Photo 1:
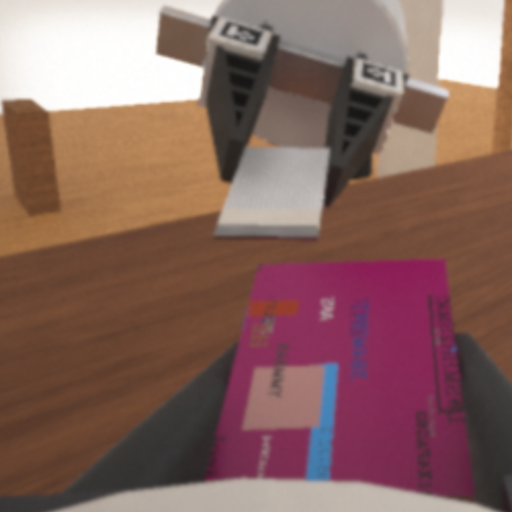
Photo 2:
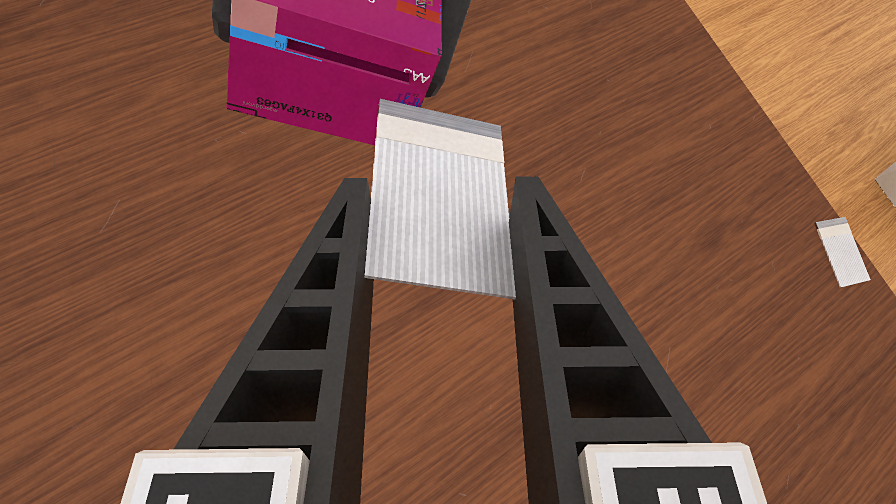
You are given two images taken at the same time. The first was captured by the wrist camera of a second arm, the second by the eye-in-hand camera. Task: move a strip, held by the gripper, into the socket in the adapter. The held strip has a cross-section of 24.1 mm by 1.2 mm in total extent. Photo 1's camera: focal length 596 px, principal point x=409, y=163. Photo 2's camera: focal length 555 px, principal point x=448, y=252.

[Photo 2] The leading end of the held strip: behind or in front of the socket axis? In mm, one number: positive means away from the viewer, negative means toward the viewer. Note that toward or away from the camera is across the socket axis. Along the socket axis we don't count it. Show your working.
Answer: Photo 2: tip at x=441, y=114, socket at x=350, y=62
Photo 1: tip at x=265, y=237, socket at x=340, y=286
Let g be the gap along the axis, d the offset away from photo 2's camera, and s the offset to the right in photo 2
s ≈ 18.4 mm
In photo 2 it looks 6.1 mm out along the axis: 0.6 g + 0.79 d - 0.1 s = 6.1
In photo 1 it looks 10.1 mm out along the axis: 0.72 g - 0.7 d + 0.06 s = 10.1
Solving: g = 12.8 mm, d = 0.3 mm
Answer: +0.3

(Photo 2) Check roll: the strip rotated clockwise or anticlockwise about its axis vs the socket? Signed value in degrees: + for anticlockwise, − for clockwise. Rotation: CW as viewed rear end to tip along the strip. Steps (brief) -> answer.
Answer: Across its tip, its midline runs from x=379, y=101 to x=499, y=127
Matched to the socket, that would run from x=380, y=98 to x=498, y=130
So it's rolled about 3° anticlockwise
Answer: +3

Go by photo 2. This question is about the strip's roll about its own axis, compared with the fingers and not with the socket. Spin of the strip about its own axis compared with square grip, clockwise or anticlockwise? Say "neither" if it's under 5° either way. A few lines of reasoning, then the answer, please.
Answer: Across its tip, its midline runs from x=379, y=101 to x=499, y=127
Square in the fingers, that would run from x=378, y=115 to x=503, y=114
So it's rolled about 16° clockwise
Answer: clockwise
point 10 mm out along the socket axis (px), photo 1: x=342, y=255
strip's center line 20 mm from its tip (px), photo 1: x=278, y=187
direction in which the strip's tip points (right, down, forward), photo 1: [0.04, 0.56, -0.83]
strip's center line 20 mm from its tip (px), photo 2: x=441, y=193
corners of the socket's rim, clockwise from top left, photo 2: x=287, y=39, x=411, y=75, x=408, y=83, x=286, y=48
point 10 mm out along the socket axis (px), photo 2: x=345, y=95
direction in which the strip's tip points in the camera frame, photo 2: [-0.01, -0.82, 0.57]
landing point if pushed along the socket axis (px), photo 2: x=440, y=72
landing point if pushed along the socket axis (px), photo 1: x=256, y=276
